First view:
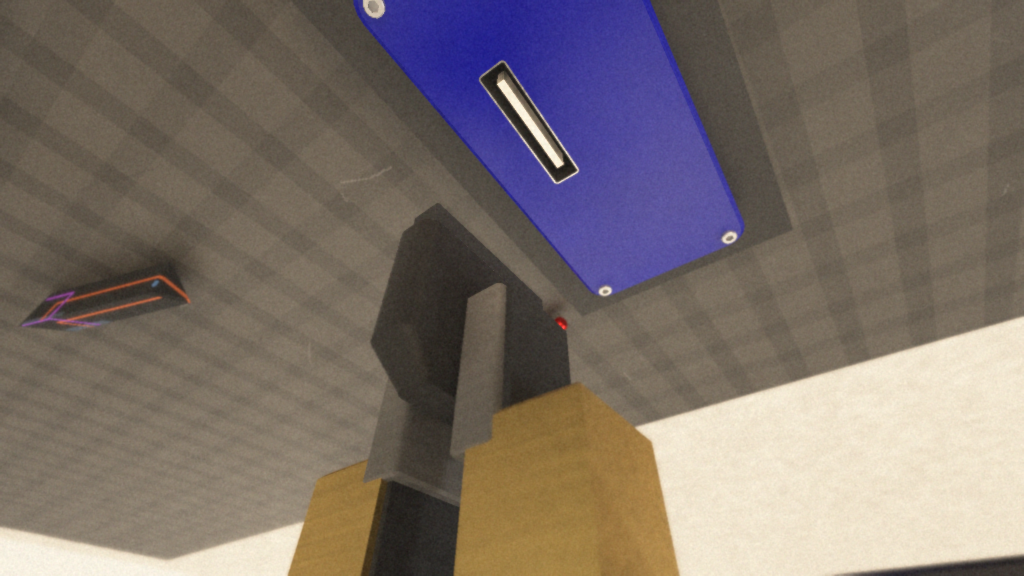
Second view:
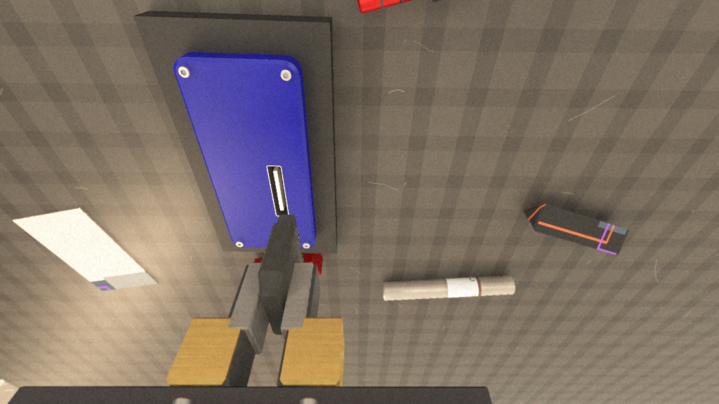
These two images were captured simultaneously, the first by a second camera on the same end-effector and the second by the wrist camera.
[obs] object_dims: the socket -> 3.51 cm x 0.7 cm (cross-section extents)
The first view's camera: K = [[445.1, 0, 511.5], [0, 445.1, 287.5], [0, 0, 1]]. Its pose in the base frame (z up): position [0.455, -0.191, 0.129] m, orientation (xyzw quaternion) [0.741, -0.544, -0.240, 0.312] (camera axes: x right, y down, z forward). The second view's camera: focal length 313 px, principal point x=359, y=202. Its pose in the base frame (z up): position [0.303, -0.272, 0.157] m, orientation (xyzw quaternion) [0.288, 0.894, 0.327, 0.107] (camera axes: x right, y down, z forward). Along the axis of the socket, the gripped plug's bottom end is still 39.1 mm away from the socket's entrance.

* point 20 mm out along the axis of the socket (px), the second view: x=270, y=217
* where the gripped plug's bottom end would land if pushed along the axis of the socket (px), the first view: x=492, y=165
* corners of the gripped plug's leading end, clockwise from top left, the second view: x=279, y=214, x=294, y=214, x=304, y=266, x=291, y=266
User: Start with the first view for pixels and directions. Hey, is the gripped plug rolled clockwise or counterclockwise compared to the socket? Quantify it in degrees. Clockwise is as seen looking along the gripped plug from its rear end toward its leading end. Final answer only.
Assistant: counterclockwise, 2°
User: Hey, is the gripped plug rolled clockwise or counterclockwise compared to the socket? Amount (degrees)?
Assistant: counterclockwise, 2°
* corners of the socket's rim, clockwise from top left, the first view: x=479, y=78, x=503, y=61, x=578, y=170, x=556, y=183
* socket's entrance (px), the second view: x=278, y=192
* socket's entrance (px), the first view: x=532, y=128
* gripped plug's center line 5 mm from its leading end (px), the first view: x=482, y=279
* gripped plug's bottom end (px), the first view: x=484, y=262
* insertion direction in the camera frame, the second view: [0.00, -0.65, 0.76]
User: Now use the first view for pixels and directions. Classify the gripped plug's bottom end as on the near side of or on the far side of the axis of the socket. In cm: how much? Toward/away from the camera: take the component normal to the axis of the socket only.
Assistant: far side, 1.11 cm
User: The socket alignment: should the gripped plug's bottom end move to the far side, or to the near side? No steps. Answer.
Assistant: near side
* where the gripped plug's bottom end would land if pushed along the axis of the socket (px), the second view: x=304, y=189
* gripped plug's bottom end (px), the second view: x=293, y=242
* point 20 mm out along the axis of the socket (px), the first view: x=533, y=170
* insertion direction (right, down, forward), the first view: [0.02, -0.72, 0.69]
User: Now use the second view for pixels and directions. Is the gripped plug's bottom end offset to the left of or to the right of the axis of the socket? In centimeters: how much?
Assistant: right, 1.33 cm
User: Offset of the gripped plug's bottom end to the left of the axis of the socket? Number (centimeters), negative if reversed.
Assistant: -1.33
